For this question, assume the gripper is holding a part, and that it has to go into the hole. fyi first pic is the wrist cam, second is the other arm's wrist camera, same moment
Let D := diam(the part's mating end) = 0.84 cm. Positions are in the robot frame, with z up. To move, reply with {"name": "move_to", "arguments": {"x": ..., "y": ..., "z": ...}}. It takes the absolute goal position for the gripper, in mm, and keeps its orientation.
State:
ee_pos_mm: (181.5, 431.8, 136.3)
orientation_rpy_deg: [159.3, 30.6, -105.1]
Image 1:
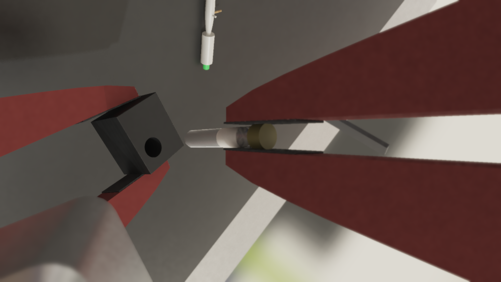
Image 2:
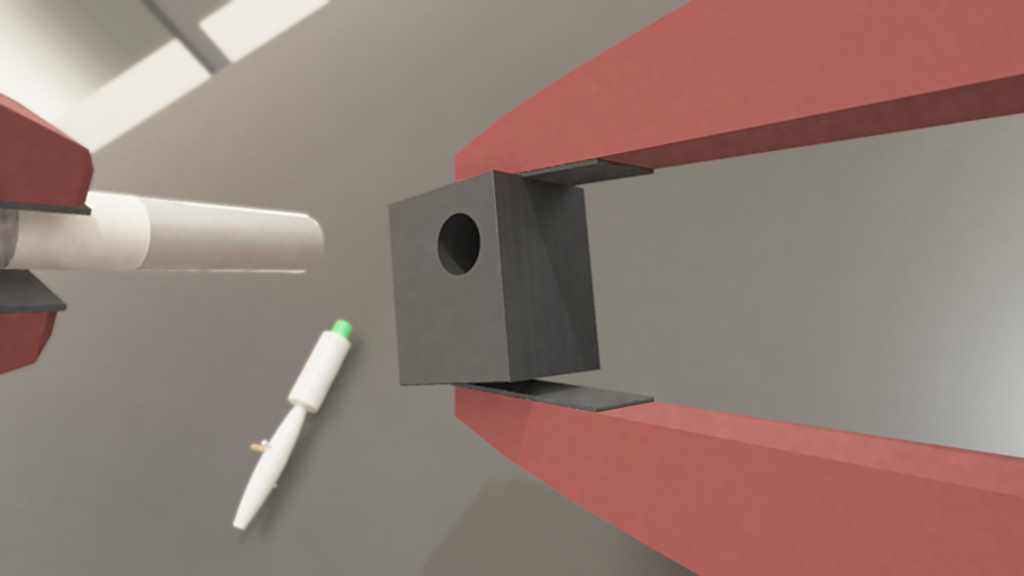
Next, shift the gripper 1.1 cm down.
{"name": "move_to", "arguments": {"x": 181.5, "y": 431.8, "z": 125.3}}
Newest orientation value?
[159.3, 30.6, -105.1]
